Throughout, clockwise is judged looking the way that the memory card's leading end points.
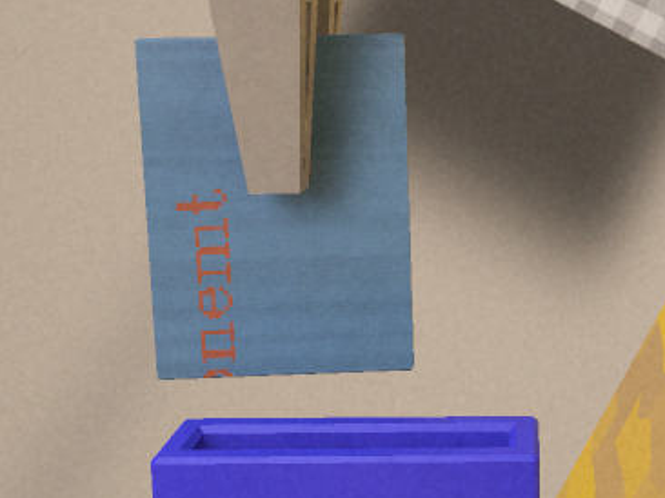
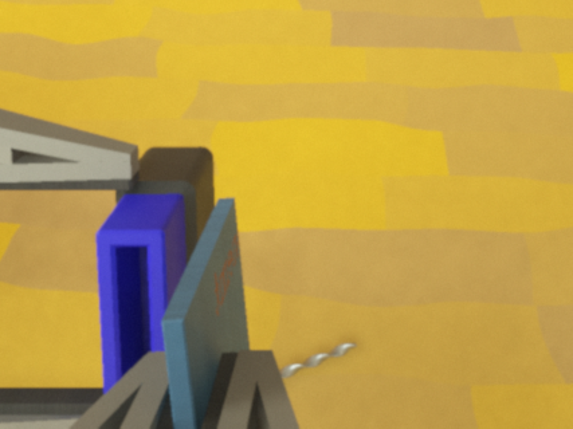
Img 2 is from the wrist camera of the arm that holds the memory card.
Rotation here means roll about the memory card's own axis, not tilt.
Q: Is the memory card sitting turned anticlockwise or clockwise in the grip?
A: Anticlockwise

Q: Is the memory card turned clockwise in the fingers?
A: No
